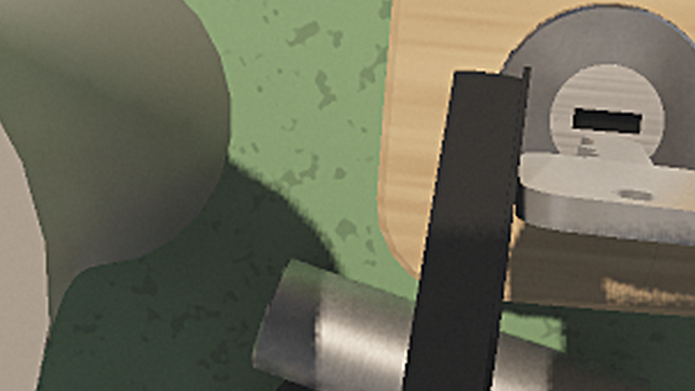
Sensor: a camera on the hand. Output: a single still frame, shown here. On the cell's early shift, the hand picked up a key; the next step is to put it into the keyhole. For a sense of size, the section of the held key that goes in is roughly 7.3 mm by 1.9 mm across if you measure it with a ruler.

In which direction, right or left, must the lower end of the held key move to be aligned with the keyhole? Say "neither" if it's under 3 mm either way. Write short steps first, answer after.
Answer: Leading end at [603, 143], keyhole at [607, 121]
Gap along the axis ≈ 11.0 mm
Pushed straight in, it lands at [597, 125]
Its miss has a component of 9.2 px left
Scale that way ≈ 8.59 px/mm
Offset = 9.2 / 8.59 = 1.1 mm
So: neither

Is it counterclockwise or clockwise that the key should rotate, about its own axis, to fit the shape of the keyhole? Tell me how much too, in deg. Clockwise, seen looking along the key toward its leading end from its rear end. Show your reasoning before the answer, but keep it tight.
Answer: Across its leading end, its midline runs from [593, 141] to [613, 144]
Matched to the keyhole, that would run from [592, 142] to [613, 144]
So it's rolled about 2° clockwise
So: Counterclockwise, 2°

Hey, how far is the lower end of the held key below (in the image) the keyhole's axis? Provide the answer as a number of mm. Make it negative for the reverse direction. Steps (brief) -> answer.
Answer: Leading end at [603, 143], keyhole at [607, 121]
Gap along the axis ≈ 11.0 mm
Pushed straight in, it lands at [597, 125]
Its miss has a component of 4.6 px toward the bottom of the picture
Scale that way ≈ 8.47 px/mm
Offset = 4.6 / 8.47 = 0.5 mm
So: +0.5

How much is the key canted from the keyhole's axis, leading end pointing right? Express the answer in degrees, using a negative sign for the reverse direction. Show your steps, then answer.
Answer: Leading end at [603, 143]
30 mm back along its center line: [628, 201]
If it were straight, that would be at [621, 206]
The difference has a component of 6.3 px right
At about 11.63 px/mm, that's 6.3 / 11.63 = 0.5 mm
Its rear end leans asin(0.5 / 30) = 1° that way, so its leading end points left
So: -1

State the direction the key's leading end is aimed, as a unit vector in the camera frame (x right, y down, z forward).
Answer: [-0.02, -0.10, 0.99]

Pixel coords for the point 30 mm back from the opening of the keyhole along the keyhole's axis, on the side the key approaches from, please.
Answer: [625, 174]

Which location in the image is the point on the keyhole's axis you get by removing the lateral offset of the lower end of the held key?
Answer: [613, 138]
